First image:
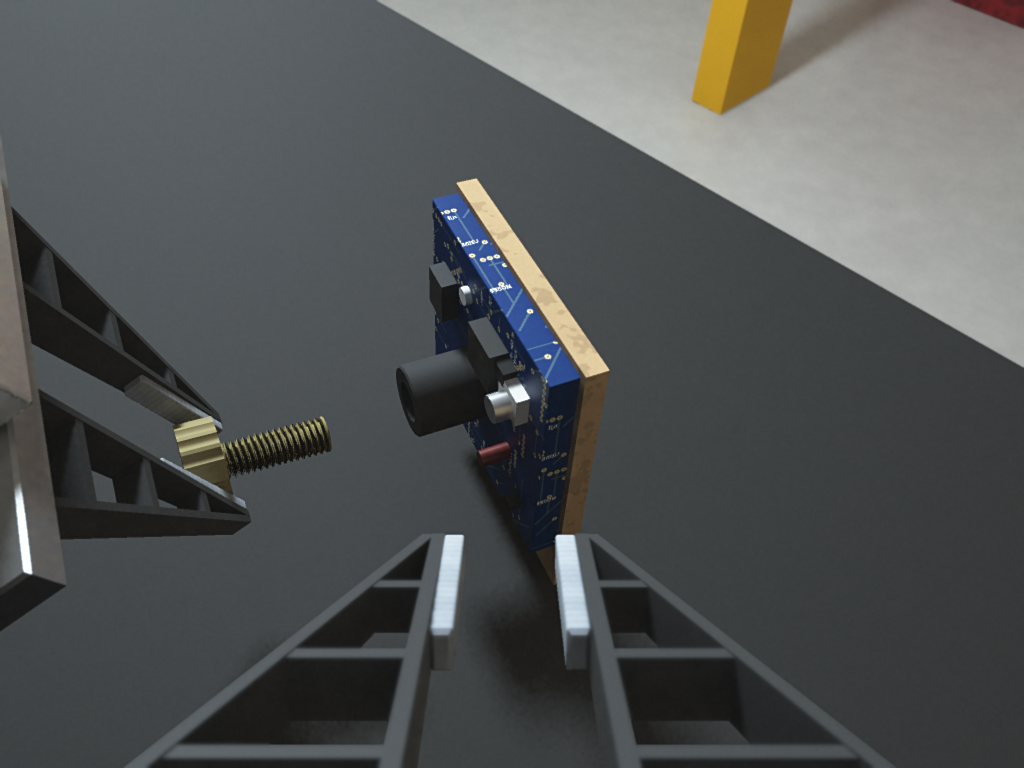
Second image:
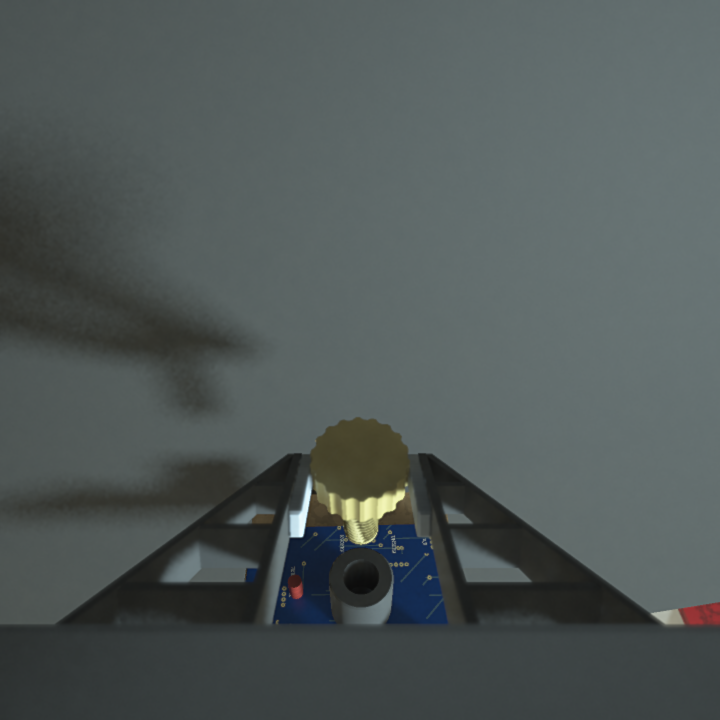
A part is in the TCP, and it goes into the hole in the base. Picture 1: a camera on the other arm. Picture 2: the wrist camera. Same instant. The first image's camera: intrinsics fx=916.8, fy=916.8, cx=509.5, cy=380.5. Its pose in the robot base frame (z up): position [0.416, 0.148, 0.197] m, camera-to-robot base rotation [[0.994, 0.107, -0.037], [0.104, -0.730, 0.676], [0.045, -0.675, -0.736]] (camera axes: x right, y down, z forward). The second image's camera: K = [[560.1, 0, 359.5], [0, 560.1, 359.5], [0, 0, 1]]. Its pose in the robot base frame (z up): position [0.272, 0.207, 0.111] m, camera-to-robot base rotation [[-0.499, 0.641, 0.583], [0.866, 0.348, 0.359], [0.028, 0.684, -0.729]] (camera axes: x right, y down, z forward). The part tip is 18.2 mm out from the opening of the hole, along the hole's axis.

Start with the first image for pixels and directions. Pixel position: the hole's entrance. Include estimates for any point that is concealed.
(407, 401)

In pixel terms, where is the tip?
(326, 433)

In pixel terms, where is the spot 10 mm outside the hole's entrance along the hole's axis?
(363, 414)

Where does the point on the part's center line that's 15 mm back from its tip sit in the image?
(256, 452)

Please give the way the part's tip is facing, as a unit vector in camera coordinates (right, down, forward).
[0.90, -0.24, 0.35]

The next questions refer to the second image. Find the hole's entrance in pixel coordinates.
(361, 576)

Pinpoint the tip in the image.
(360, 528)

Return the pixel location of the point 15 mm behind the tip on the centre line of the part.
(360, 495)

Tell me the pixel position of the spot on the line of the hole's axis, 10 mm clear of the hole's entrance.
(361, 557)

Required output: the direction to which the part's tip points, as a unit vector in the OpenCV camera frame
[0.01, 0.69, 0.72]

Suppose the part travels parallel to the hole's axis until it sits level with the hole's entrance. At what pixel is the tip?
(360, 566)

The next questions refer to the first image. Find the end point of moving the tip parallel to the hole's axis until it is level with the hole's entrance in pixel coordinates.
(408, 409)

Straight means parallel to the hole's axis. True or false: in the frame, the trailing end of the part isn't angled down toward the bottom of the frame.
True

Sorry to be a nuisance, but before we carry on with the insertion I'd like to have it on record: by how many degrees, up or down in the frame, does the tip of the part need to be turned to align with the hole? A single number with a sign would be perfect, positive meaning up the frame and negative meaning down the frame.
+2°

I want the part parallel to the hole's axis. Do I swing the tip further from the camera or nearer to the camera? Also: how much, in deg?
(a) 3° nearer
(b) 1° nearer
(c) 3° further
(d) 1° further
a

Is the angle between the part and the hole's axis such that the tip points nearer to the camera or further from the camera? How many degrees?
3° further

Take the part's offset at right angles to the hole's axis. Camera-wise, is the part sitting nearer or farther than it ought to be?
farther

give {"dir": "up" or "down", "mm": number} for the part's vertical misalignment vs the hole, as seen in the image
{"dir": "down", "mm": 2}

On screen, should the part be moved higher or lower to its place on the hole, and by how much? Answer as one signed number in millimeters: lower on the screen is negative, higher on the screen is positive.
+2 mm
